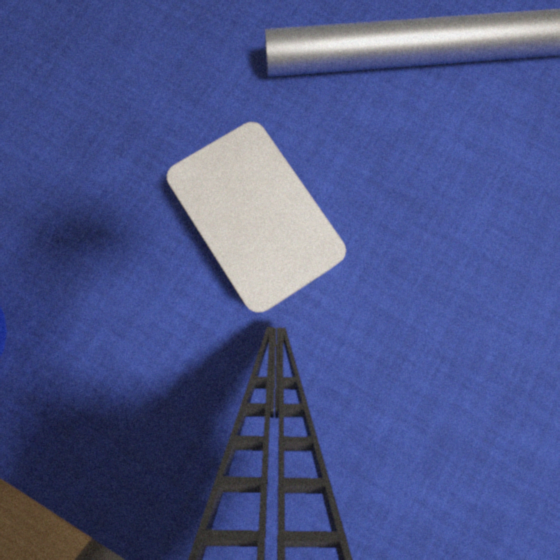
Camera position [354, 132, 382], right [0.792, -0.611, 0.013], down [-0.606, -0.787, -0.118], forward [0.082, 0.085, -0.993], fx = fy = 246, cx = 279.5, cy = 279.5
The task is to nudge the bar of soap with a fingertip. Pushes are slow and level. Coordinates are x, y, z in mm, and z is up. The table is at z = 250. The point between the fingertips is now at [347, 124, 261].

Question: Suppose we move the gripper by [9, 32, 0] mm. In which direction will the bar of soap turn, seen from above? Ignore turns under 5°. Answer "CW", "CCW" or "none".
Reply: CW
